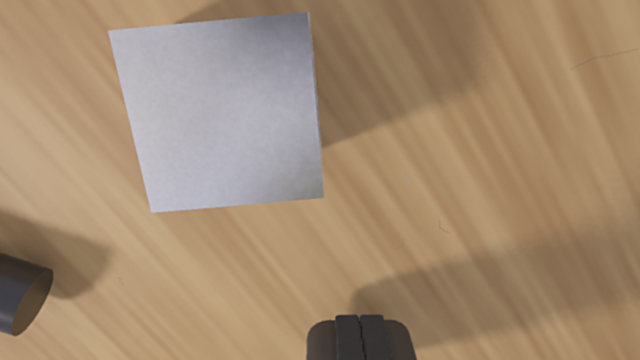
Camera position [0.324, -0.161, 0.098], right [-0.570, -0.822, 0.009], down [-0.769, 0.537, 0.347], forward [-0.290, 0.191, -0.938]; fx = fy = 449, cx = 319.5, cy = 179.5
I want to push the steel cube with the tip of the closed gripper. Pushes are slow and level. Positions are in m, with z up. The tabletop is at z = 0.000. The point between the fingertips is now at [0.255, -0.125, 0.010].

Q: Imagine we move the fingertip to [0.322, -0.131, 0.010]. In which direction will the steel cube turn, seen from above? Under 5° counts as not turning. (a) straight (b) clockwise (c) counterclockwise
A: b

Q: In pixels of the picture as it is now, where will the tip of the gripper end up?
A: [198, 114]

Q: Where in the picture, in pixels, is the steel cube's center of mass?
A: [238, 102]
